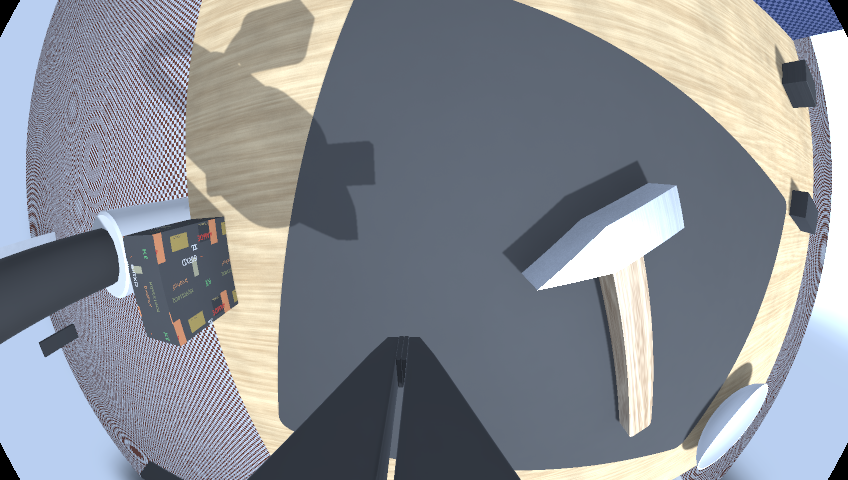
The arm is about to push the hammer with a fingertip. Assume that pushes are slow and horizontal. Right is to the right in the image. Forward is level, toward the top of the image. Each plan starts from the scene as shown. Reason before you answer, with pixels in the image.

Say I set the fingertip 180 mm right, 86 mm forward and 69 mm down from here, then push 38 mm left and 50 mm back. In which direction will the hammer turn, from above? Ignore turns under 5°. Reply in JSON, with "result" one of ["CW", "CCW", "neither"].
Center of mass: (623, 248)
Path: (661, 165) to (620, 232)
Looking along the push, its line passes 4 mm right of the center of mass.
That leaves almost no lever to turn it.
Answer: {"result": "neither"}

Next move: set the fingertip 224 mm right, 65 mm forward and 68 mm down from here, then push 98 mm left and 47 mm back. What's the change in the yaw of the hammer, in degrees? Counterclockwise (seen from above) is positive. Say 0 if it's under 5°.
Center of mass: (623, 248)
Path: (694, 198) to (600, 257)
Looking along the push, its line passes 1 mm left of the center of mass.
That leaves almost no lever to turn it.
Answer: 0

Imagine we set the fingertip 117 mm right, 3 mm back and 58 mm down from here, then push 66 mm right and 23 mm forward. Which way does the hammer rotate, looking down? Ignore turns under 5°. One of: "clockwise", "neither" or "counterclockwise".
Center of mass: (623, 248)
Path: (592, 294) to (665, 257)
Looking along the push, its line passes 20 mm right of the center of mass.
Pushing on the right turns it counterclockwise.
Answer: counterclockwise

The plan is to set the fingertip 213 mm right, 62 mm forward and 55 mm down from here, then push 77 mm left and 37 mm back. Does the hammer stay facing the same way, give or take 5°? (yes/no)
Center of mass: (623, 248)
Path: (698, 203) to (623, 252)
Looking along the push, its line passes 1 mm right of the center of mass.
That leaves almost no lever to turn it.
Answer: yes

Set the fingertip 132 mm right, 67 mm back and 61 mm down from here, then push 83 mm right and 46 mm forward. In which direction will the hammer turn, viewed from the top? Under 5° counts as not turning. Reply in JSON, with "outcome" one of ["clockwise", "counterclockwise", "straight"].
Center of mass: (623, 248)
Path: (589, 367) to (677, 303)
Looking along the push, its line passes 78 mm right of the center of mass.
Pushing on the right turns it counterclockwise.
Answer: {"outcome": "counterclockwise"}

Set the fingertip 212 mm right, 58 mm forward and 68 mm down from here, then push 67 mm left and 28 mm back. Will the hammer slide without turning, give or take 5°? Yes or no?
Center of mass: (623, 248)
Path: (686, 206) to (624, 240)
Looking along the push, its line passes 2 mm right of the center of mass.
That leaves almost no lever to turn it.
Answer: Yes
